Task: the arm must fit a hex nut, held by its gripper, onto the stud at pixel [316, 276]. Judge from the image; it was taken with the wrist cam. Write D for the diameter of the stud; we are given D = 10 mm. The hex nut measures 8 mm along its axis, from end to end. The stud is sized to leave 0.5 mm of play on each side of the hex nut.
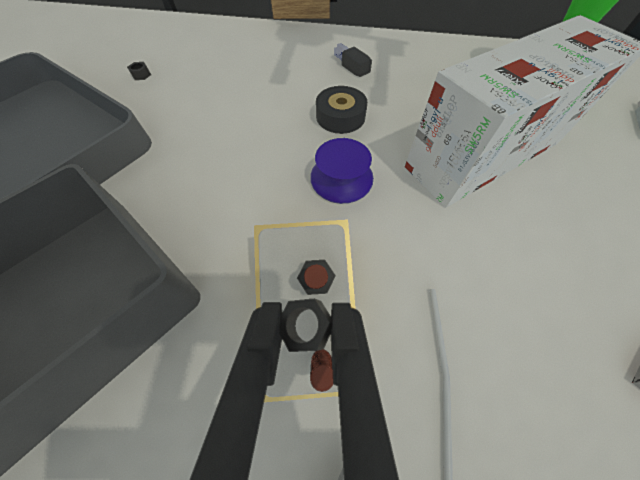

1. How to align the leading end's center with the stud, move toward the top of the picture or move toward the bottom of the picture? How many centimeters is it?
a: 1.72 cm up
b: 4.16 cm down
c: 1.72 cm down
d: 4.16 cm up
a
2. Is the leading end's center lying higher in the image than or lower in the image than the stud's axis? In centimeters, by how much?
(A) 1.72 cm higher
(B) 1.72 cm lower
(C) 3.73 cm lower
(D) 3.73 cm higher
B
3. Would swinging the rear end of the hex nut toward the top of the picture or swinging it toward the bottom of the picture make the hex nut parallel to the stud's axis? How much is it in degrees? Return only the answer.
10° down
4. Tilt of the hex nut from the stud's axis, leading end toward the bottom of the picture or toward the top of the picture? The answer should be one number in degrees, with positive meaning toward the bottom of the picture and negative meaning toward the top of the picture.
10
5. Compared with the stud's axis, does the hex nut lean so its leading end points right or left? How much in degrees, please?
17° right
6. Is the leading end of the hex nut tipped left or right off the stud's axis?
right
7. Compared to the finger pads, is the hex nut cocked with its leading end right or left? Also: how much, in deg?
17° right
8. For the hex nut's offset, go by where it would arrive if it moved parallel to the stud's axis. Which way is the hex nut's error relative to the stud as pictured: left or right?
Left
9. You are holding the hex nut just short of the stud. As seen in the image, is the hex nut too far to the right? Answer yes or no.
No
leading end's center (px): (310, 325)
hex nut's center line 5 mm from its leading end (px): (305, 324)
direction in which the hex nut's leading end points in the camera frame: [0.27, 0.32, 0.91]
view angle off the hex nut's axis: 19°
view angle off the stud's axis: 1°
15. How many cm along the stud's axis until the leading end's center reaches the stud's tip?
Can't tell exactly when looking along the axis: roughly 0.30 to 1.50 cm. A look from the side would help.
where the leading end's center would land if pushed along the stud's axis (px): (311, 320)
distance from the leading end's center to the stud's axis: 1.73 cm
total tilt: 20°
